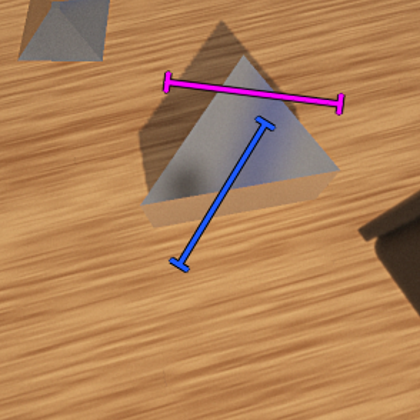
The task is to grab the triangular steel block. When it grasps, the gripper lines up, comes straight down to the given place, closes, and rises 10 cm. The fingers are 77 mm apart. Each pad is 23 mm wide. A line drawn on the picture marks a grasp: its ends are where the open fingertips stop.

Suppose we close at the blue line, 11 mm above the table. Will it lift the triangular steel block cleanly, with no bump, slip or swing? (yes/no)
no
